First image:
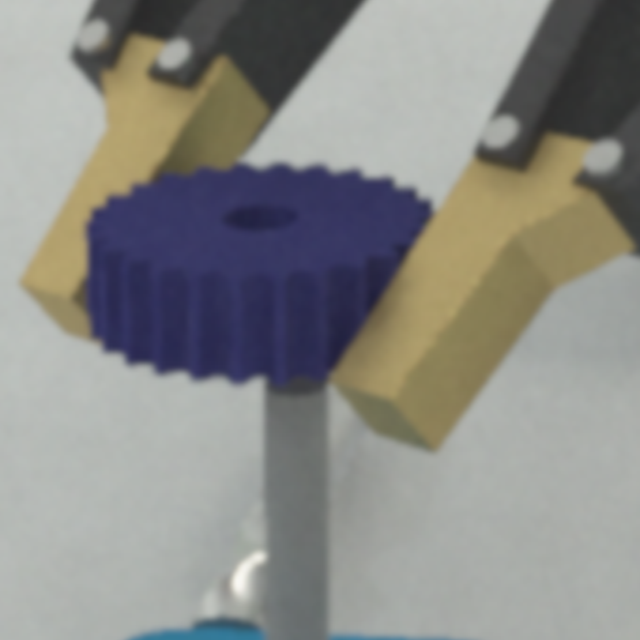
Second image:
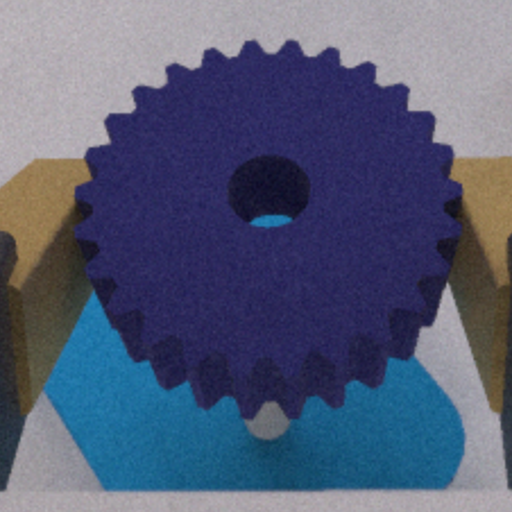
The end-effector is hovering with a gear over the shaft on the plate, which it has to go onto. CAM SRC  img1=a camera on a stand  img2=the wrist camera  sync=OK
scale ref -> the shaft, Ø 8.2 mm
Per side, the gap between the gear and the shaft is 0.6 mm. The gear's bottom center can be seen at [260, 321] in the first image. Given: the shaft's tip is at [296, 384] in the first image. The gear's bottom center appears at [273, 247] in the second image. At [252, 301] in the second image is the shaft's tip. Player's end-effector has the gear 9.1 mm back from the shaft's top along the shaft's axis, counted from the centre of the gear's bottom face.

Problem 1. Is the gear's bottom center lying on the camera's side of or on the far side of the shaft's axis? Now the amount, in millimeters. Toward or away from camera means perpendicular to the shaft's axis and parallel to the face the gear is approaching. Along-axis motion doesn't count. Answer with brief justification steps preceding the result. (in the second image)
The second image: bottom at [273, 247], shaft at [252, 301]
The first image: bottom at [260, 321], shaft at [296, 384]
Let g be the gap along the axis, d the offset away from the second image's camera, and s the offset to the right in the second image
s ≈ 3.3 mm
In the second image it looks 6.2 mm out along the axis: 0.41 g + 0.91 d - 0.03 s = 6.2
In the first image it looks 8.2 mm out along the axis: 0.92 g - 0.31 d + 0.22 s = 8.2
Solving: g = 9.1 mm, d = 2.8 mm
So: 2.8 mm to the far side

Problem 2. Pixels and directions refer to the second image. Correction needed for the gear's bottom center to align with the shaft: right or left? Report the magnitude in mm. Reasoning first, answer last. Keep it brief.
Bottom at [273, 247], shaft at [252, 301]
Gap along the axis ≈ 9.1 mm
Pushed straight on, it lands at [275, 278]
Its miss has a component of 25.2 px right
Scale that way ≈ 7.57 px/mm
Offset = 25.2 / 7.57 = 3.3 mm
So: 3.3 mm left

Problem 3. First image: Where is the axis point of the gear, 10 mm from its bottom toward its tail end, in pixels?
[260, 248]

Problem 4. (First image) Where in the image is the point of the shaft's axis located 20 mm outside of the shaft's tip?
[295, 240]

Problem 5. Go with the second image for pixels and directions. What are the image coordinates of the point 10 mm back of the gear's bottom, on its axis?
[270, 208]

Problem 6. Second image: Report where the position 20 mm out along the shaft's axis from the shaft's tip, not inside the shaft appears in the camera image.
[243, 229]

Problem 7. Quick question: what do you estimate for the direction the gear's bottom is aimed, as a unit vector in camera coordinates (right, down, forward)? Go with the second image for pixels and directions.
[0.00, 0.53, 0.85]

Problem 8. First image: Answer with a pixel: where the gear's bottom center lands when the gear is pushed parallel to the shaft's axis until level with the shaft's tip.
[261, 386]
